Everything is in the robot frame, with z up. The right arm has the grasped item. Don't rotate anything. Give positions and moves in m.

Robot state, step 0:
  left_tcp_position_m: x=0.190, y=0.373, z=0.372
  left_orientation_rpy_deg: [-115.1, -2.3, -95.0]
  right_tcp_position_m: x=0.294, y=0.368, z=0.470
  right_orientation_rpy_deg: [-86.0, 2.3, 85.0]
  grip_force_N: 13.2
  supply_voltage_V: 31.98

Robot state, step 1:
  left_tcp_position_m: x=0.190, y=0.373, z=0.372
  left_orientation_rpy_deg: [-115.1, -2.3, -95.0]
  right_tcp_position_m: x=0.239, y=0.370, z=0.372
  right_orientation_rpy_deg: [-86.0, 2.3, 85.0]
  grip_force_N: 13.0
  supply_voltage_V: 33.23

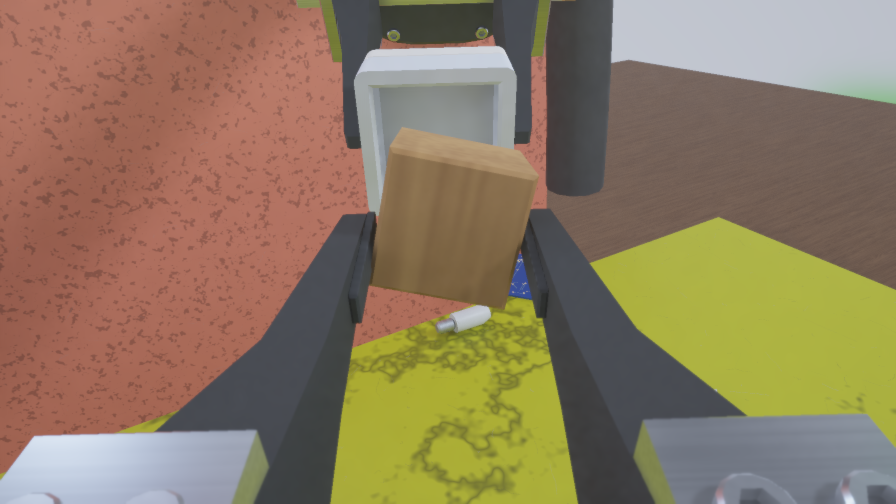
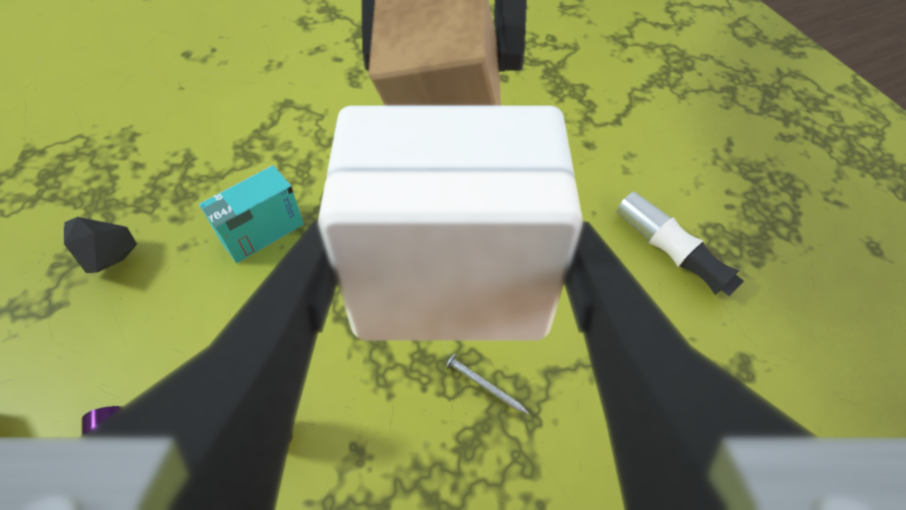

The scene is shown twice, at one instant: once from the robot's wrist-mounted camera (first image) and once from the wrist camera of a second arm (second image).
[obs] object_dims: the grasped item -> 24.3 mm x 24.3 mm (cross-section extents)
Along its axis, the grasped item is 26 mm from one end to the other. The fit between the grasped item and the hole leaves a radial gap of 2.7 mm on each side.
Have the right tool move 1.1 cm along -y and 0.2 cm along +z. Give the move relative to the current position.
x=0.000, y=-0.011, z=0.002
